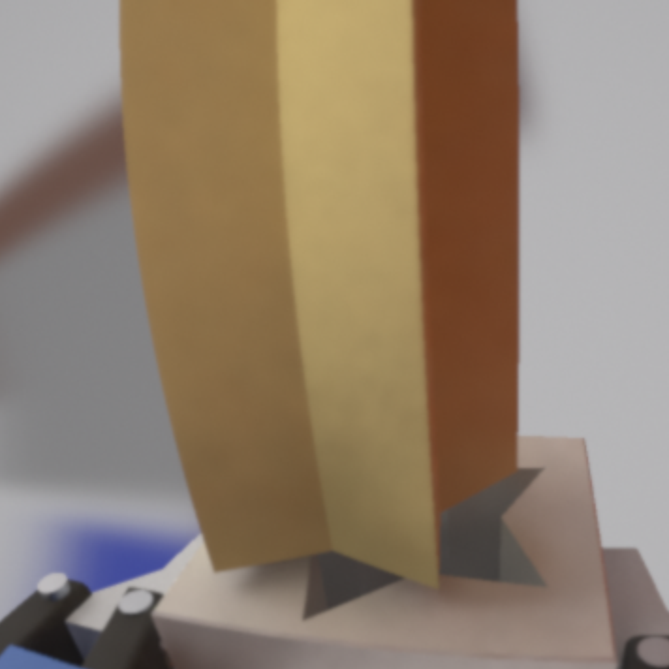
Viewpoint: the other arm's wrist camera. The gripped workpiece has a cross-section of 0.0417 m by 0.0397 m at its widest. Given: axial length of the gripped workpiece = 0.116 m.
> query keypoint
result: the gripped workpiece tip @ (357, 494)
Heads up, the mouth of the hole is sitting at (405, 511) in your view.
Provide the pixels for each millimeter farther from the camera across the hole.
4.2

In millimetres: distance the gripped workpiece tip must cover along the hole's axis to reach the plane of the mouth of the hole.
2.6 mm

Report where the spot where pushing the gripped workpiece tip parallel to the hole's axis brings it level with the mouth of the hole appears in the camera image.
(358, 510)

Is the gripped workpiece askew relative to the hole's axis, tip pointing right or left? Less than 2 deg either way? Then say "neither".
neither

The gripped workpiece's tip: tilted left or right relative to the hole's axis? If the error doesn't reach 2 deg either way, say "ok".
ok

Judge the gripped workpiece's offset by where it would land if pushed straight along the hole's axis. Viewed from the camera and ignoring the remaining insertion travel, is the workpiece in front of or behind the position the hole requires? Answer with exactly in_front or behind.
behind

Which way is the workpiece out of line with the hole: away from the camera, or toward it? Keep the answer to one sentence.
It is out of line away from the camera.

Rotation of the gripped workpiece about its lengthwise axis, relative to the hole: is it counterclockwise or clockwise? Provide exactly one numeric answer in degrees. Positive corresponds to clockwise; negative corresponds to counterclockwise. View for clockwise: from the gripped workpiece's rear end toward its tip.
17

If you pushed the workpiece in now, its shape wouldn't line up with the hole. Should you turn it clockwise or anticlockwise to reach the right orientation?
Turn it anticlockwise.

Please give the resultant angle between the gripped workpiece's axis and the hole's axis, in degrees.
1 deg
